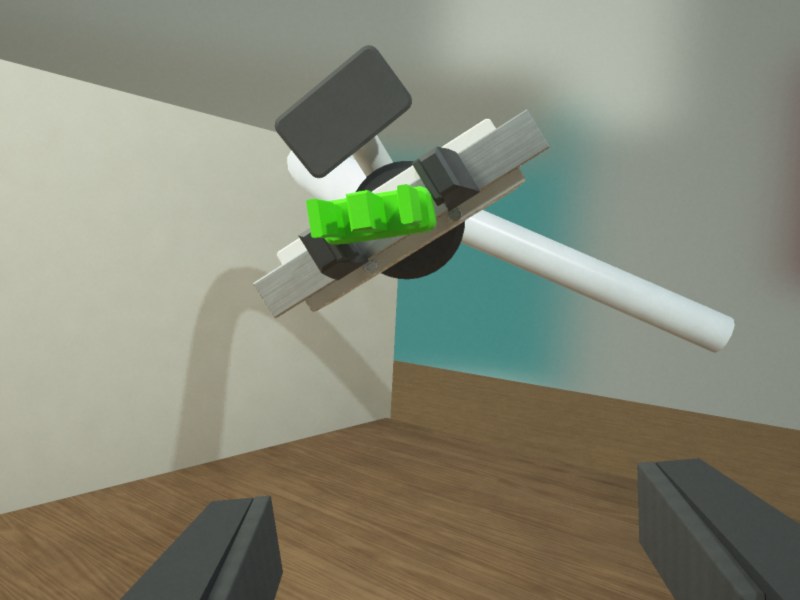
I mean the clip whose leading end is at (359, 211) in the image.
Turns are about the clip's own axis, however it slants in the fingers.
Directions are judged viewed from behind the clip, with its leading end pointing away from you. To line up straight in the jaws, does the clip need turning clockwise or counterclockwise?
clockwise

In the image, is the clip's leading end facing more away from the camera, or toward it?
toward

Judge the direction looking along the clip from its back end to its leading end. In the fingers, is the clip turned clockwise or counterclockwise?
counterclockwise
